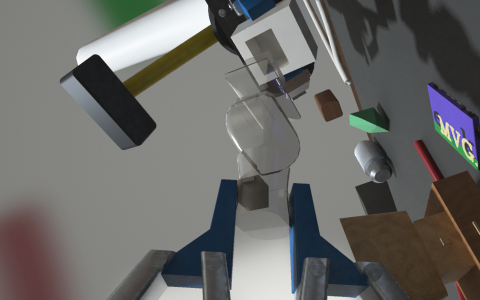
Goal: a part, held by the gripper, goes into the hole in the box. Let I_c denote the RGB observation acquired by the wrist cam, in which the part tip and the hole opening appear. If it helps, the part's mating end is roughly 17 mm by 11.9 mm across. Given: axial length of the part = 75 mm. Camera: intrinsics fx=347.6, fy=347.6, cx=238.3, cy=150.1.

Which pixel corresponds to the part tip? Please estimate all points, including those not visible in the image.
[265, 68]
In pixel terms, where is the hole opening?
[267, 53]
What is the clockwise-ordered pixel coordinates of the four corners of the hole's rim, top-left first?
[244, 41], [271, 28], [290, 64], [264, 75]
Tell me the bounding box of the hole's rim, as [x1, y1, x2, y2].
[244, 28, 290, 75]
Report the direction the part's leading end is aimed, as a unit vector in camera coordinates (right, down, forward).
[0.05, -0.81, 0.59]
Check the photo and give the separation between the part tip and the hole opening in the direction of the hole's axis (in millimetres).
14.2 mm
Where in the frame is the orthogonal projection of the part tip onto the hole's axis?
[262, 66]
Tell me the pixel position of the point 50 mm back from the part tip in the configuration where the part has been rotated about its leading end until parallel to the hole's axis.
[240, 133]
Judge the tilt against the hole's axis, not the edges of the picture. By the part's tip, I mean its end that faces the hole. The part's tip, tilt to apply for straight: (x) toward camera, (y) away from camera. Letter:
y
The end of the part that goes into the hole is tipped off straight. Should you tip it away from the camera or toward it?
away
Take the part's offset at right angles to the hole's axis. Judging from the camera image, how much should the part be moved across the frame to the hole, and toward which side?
1.6 mm toward the left
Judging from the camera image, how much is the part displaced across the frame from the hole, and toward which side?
1.6 mm toward the right
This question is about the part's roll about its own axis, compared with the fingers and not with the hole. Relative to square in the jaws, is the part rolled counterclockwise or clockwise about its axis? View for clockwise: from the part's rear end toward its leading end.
Counterclockwise
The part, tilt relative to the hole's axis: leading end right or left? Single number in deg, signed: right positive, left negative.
-13
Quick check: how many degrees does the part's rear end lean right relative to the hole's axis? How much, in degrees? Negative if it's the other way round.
13
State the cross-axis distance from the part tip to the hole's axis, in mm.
1.7 mm
